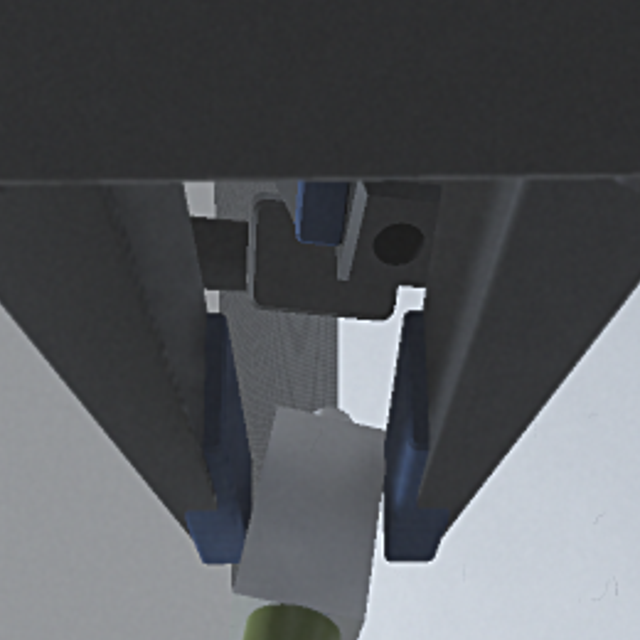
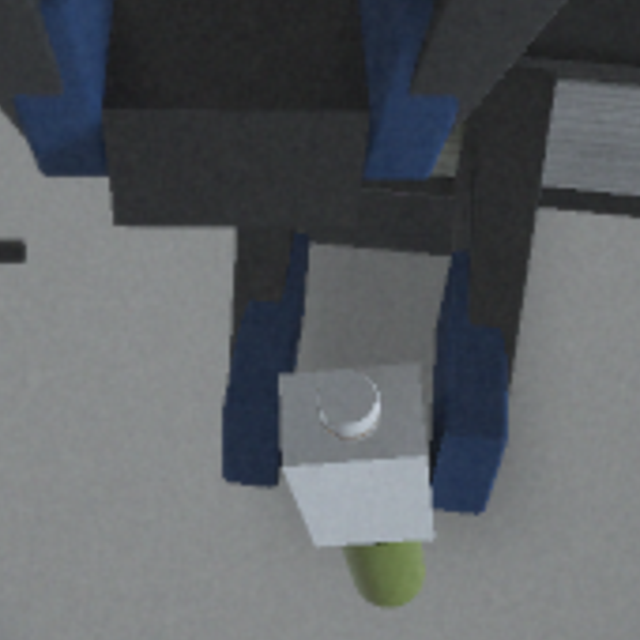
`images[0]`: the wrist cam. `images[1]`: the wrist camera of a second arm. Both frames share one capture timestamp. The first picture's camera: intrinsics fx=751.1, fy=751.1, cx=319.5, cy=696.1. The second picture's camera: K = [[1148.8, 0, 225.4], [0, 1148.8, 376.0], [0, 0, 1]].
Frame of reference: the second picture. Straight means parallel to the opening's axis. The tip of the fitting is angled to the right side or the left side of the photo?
It is angled to the left side.

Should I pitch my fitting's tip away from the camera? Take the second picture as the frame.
Yes.

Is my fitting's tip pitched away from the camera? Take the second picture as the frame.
No.

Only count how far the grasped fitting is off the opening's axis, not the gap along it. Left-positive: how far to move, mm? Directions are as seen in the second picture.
11 mm

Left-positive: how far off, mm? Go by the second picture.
-11 mm

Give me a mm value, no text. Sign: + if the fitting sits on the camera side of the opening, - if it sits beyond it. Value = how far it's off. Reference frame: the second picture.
8
